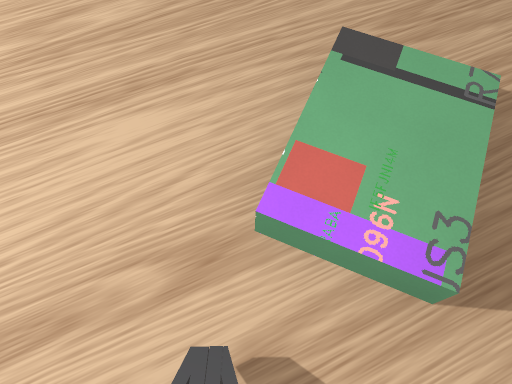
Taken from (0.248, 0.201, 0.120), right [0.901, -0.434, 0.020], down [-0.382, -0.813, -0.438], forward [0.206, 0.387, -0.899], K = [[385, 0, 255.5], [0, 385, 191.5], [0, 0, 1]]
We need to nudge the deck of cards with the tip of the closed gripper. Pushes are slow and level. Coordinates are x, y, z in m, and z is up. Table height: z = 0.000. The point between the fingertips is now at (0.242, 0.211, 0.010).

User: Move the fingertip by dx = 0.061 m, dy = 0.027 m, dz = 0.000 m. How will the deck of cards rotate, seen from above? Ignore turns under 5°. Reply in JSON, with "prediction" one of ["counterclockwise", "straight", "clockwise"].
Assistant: {"prediction": "straight"}

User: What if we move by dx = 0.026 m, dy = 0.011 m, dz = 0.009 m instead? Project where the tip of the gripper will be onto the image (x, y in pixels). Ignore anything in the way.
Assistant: (280, 264)
